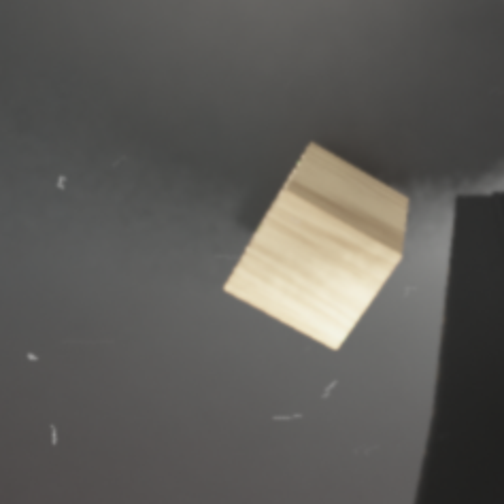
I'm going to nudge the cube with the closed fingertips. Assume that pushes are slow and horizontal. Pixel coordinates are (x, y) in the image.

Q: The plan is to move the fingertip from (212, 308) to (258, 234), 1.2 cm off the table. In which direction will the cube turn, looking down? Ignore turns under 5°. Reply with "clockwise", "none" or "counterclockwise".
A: clockwise
